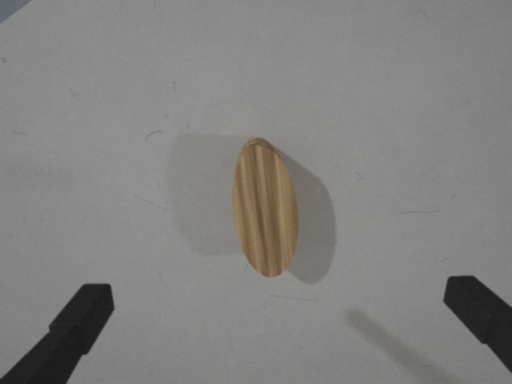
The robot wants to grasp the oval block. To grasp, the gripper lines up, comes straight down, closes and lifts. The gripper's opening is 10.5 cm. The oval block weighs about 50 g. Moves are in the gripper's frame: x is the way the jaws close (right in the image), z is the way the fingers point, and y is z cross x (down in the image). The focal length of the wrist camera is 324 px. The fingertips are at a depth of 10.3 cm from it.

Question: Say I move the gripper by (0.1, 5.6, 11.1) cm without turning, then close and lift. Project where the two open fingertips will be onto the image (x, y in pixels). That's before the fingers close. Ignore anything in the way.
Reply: (189, 267) and (340, 264)

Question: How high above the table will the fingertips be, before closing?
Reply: 1.2 cm

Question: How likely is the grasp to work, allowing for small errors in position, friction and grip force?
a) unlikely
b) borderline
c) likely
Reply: a
